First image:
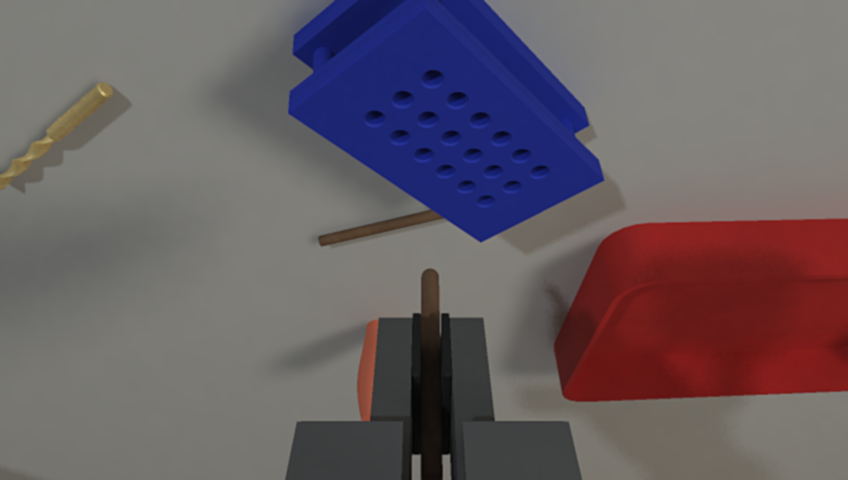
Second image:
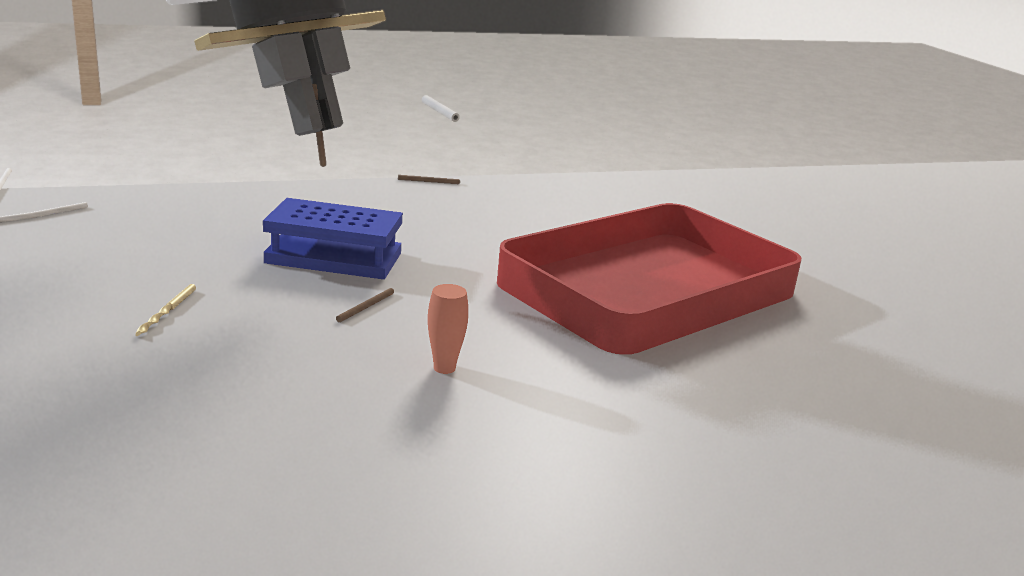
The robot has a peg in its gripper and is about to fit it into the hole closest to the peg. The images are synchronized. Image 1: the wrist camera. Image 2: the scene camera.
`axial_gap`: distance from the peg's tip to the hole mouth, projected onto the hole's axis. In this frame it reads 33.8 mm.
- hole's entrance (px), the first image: (423,155)
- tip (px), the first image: (430,270)
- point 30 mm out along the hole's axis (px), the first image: (431,254)
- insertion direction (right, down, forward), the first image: [-0.06, -0.82, 0.57]
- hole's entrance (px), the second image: (323,219)
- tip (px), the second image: (323,166)
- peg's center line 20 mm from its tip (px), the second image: (319,133)
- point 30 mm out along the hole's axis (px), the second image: (323,172)
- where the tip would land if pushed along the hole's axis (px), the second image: (323,220)
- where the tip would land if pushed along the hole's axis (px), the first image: (421,157)
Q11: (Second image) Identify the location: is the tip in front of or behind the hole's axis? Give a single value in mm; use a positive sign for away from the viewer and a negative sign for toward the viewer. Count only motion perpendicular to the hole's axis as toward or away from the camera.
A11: -1.1
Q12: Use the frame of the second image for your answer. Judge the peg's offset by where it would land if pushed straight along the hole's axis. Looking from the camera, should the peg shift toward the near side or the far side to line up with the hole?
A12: Far side
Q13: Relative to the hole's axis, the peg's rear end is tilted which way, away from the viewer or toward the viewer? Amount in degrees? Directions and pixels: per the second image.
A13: 5° away
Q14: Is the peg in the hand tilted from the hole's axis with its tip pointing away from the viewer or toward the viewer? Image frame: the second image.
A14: toward
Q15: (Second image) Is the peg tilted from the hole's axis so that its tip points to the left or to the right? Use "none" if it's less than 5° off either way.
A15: right
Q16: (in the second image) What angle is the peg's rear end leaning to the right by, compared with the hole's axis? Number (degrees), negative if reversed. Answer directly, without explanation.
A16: -7
